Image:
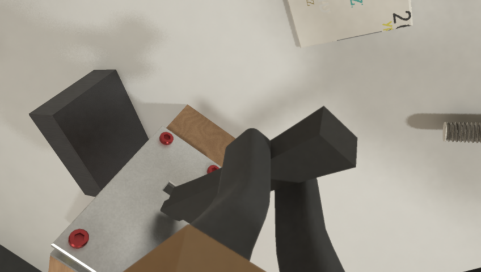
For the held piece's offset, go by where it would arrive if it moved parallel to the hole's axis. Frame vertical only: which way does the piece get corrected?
Toward the top
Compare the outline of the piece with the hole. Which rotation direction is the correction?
Clockwise
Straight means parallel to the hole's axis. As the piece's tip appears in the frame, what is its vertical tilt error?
Tip tilted up
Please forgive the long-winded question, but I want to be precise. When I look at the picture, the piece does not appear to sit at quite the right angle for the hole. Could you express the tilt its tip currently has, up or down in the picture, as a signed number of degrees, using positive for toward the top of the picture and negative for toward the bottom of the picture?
+7°
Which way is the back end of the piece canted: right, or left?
It's canted right.
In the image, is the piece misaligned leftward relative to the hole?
Yes
